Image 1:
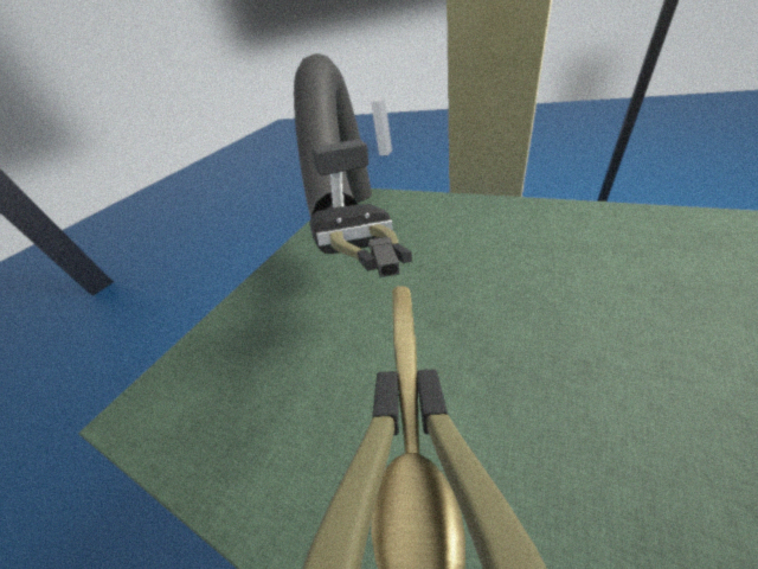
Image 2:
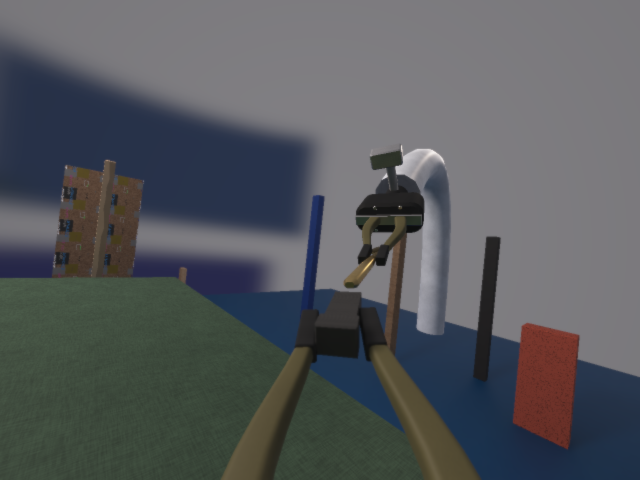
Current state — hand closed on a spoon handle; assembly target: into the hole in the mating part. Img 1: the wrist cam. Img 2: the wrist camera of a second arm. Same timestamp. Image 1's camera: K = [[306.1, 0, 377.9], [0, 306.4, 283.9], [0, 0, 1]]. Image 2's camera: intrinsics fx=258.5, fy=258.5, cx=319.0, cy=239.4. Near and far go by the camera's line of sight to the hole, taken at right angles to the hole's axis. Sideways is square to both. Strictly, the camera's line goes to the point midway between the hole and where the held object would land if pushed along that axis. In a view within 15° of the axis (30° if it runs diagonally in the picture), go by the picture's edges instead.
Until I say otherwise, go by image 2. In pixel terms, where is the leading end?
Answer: [349, 285]
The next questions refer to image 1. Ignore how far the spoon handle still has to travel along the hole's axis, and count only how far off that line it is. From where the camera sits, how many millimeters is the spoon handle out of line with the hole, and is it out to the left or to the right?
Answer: 3 mm, to the right
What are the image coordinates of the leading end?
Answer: [400, 289]
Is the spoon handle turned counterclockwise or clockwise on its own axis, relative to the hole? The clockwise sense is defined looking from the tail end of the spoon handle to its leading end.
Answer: clockwise
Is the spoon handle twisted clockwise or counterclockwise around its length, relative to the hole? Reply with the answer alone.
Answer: clockwise
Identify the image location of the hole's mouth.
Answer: [389, 270]
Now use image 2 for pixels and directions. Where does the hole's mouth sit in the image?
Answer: [348, 300]
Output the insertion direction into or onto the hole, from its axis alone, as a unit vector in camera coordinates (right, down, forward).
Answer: [-0.22, 0.15, -0.96]
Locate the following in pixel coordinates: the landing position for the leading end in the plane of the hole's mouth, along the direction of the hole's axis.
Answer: [344, 300]
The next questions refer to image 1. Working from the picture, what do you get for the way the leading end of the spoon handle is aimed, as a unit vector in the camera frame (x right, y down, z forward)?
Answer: [0.03, -0.50, 0.86]
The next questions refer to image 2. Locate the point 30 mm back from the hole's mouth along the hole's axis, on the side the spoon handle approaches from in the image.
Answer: [353, 285]
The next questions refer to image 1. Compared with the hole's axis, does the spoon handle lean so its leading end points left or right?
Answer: right
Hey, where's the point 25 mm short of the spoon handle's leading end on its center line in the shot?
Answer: [402, 310]
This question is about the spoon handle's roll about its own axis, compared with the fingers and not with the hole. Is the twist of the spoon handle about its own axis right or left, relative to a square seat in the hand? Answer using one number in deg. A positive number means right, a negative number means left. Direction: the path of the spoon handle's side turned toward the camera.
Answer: 9
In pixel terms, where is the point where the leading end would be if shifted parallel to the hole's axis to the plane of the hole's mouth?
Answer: [392, 269]
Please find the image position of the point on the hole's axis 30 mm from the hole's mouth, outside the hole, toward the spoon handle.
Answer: [397, 290]
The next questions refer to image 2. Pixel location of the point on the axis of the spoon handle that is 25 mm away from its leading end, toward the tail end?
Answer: [357, 275]
